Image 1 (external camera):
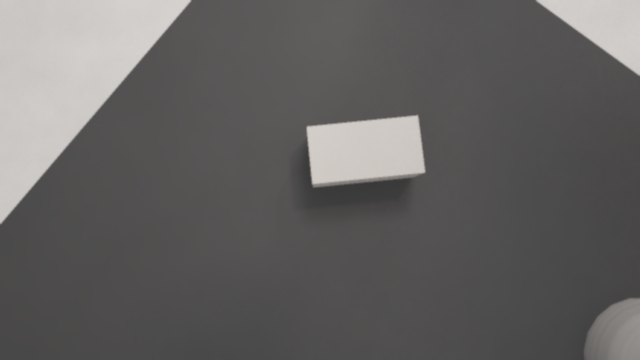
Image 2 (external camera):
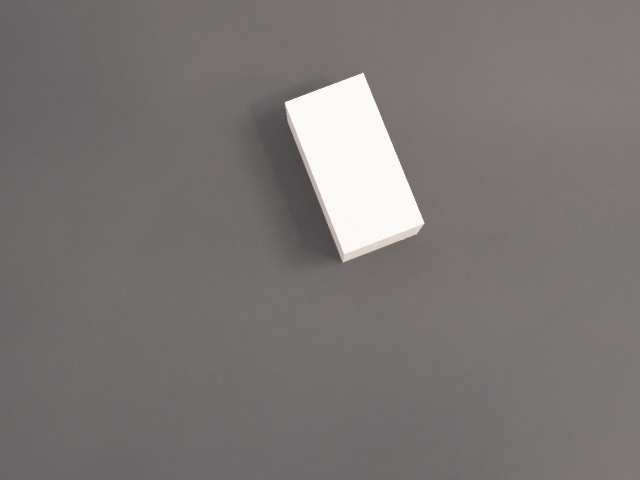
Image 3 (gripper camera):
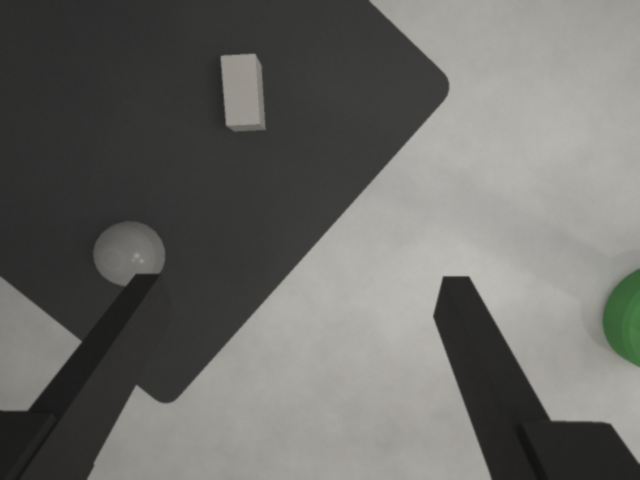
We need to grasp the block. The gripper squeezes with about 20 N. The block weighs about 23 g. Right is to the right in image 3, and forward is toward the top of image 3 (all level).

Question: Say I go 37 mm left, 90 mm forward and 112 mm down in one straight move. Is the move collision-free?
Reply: Yes
